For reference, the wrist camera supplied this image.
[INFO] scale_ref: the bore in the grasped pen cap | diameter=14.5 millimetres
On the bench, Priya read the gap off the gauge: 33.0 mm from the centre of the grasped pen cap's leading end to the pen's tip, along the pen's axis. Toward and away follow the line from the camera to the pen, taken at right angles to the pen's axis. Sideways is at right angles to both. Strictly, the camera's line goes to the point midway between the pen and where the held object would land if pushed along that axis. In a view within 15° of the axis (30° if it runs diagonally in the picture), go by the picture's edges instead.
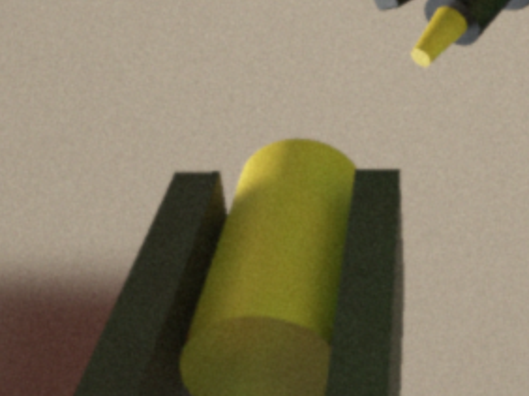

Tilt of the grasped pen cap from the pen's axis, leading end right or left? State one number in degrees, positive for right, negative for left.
-19
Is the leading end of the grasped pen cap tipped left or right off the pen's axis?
Left
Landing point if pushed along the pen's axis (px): (420, 47)
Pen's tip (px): (420, 57)
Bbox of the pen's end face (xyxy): [411, 49, 430, 66]
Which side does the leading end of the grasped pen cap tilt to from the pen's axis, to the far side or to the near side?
Far side
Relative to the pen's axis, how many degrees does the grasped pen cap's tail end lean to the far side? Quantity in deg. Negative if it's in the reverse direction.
-30
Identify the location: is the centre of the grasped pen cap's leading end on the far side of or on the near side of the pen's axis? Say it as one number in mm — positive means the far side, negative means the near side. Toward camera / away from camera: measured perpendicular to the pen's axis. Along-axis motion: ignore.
-2.4
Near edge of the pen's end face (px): (424, 52)
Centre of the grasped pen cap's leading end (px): (302, 186)
